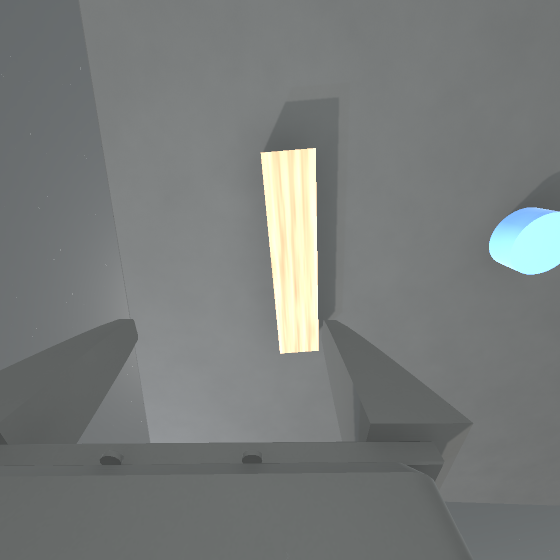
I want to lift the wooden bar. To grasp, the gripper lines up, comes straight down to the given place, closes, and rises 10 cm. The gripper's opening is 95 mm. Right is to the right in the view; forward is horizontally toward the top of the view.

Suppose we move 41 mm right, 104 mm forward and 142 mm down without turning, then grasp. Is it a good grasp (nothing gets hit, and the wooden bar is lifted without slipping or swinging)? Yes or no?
No

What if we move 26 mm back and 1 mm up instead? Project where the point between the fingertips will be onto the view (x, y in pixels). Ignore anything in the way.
[233, 368]

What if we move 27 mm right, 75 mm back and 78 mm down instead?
[280, 345]
